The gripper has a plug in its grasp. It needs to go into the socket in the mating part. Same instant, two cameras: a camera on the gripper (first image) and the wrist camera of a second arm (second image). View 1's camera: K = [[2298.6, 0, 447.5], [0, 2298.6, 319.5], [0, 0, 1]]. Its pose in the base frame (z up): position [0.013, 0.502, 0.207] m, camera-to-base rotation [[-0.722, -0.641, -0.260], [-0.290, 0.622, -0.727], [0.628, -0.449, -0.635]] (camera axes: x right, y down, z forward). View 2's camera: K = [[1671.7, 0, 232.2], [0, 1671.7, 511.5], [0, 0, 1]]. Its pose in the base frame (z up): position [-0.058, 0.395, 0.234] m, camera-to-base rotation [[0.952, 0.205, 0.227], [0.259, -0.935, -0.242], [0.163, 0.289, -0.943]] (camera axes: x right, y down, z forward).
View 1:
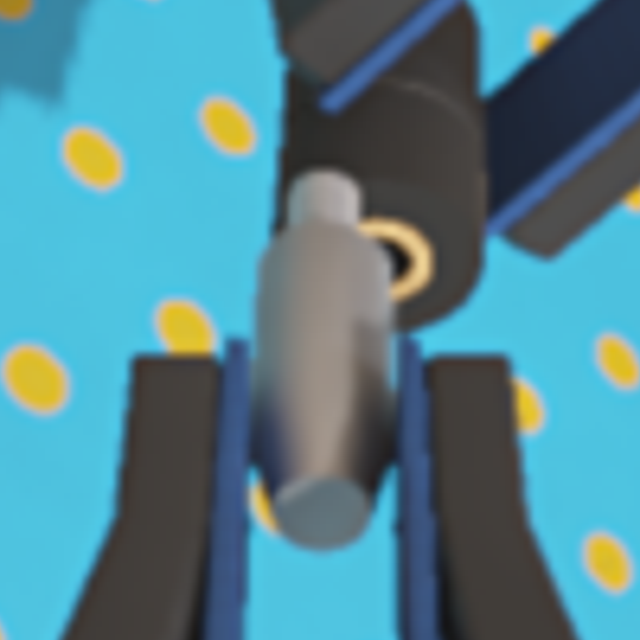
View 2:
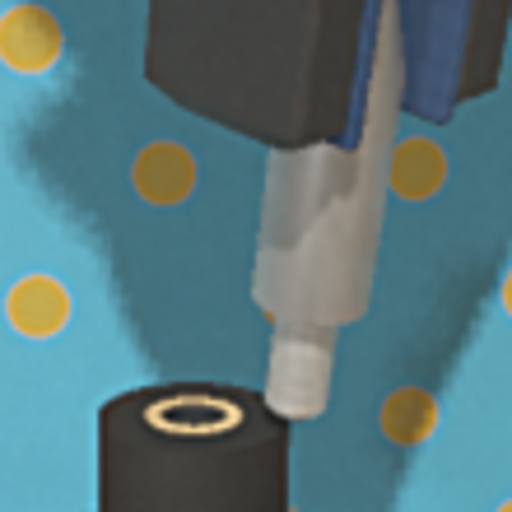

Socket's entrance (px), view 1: [376, 261]
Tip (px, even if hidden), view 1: [323, 196]
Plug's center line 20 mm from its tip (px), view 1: [322, 348]
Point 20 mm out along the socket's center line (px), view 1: [370, 444]
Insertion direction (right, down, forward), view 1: [0.00, -0.71, 0.71]
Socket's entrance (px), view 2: [193, 415]
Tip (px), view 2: [294, 409]
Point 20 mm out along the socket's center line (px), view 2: [194, 199]
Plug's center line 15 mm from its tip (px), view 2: [316, 255]
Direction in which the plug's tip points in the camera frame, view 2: [-0.10, 0.84, 0.53]
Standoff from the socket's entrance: 2 mm
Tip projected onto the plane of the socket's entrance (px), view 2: [293, 427]
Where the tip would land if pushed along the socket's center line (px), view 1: [324, 181]
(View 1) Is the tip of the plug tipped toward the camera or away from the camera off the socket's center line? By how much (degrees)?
9° away
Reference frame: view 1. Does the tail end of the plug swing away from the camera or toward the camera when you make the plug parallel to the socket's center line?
Away
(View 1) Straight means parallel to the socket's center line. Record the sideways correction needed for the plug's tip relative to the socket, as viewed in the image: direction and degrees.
Right, 2°
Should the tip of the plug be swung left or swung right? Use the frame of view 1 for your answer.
It should be swung right.
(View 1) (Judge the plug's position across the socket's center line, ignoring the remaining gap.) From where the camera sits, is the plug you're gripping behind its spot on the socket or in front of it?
In front
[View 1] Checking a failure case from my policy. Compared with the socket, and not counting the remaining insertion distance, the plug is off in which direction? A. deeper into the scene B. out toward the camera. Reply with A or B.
B
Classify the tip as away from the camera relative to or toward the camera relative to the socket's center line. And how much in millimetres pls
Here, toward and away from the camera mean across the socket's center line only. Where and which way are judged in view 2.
3 mm toward
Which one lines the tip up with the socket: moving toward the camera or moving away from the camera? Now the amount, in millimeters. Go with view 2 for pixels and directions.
3 mm away
